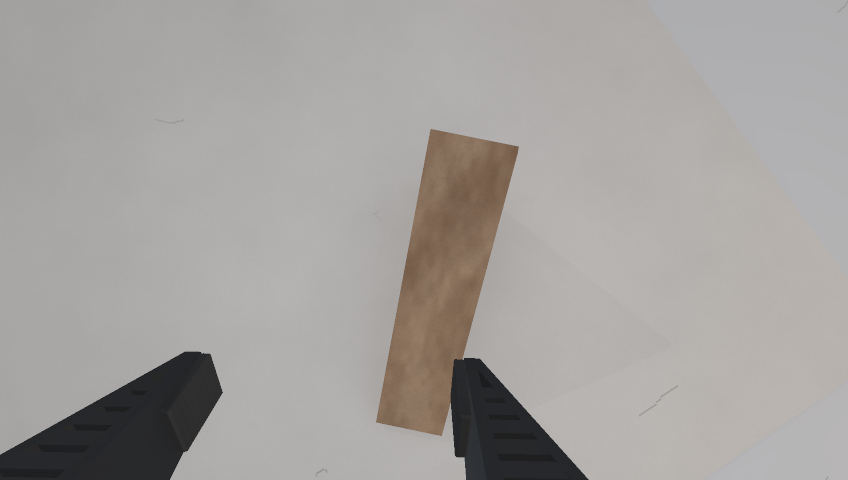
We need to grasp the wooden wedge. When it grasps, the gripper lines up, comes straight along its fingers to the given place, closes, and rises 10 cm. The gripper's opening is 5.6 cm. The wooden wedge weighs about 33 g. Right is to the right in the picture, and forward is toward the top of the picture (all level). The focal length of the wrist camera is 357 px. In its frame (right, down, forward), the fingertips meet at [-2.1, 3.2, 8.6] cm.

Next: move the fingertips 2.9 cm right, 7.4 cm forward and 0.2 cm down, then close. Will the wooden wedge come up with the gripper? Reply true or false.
false

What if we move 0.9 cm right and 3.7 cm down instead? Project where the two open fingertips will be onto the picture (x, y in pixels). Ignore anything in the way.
[304, 347] and [467, 351]

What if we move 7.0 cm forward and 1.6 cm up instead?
[203, 60] and [455, 69]

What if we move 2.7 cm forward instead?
[226, 260] and [450, 267]
